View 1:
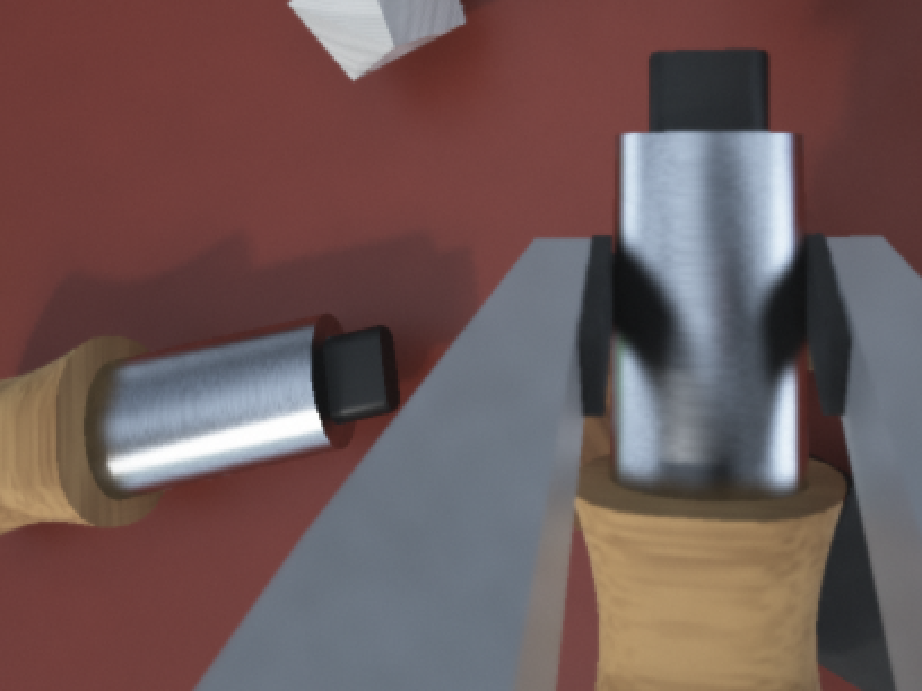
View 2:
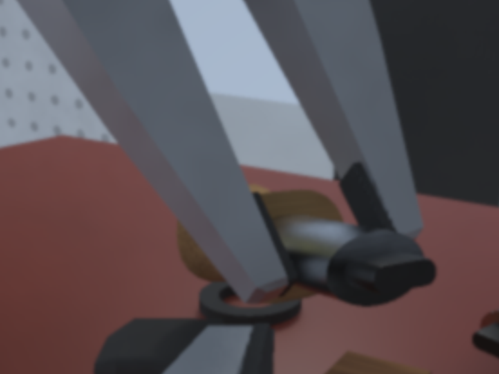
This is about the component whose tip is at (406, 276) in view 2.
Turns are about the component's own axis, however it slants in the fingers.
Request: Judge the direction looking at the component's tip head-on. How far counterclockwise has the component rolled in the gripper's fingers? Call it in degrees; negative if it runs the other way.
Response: -10

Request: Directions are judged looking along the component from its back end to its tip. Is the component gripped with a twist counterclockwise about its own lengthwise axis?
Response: yes
